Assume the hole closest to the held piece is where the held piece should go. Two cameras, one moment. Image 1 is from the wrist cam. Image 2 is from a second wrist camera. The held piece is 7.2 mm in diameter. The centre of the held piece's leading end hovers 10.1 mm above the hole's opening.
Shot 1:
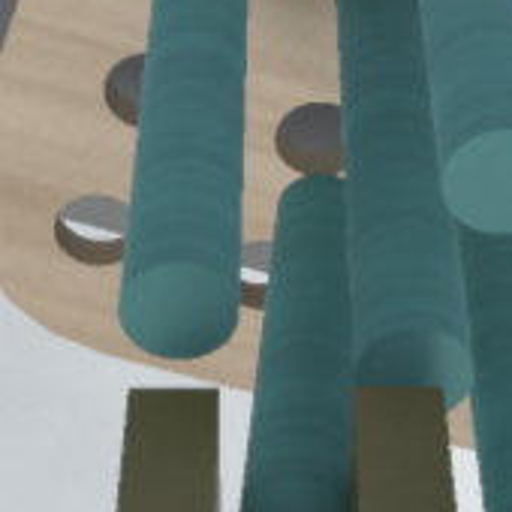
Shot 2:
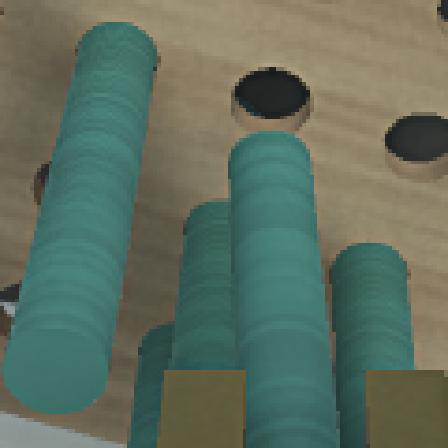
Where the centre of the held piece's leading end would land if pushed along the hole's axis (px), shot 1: [319, 139]
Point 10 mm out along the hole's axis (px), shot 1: [322, 213]
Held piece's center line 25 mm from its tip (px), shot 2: [285, 379]
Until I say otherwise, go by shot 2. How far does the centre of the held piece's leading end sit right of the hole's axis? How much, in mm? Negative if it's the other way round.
0.0
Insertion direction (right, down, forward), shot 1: [0.00, -0.43, 0.90]
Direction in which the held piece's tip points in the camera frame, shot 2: [-0.06, -0.50, 0.87]
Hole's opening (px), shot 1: [319, 139]
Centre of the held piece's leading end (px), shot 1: [322, 214]
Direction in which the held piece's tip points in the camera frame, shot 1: [0.06, -0.30, 0.95]
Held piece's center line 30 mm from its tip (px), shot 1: [303, 444]
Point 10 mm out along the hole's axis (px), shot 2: [269, 161]
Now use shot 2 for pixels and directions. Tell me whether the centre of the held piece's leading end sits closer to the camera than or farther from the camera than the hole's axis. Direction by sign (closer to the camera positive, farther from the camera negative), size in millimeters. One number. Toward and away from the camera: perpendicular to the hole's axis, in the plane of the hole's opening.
0.0
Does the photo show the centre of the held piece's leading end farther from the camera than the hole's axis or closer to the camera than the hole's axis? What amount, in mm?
0.0 mm
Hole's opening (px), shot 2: [271, 103]
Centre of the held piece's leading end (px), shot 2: [269, 162]
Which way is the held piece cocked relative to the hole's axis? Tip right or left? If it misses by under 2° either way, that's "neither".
Left
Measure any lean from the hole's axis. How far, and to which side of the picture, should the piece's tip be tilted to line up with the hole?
4° to the right
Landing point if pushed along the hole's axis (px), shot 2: [271, 104]
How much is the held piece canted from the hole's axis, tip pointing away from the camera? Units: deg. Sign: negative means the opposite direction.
-8
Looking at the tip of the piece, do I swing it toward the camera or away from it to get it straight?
Away
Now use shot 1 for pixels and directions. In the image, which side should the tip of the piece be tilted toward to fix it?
Left
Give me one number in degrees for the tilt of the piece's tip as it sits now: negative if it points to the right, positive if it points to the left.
-3°
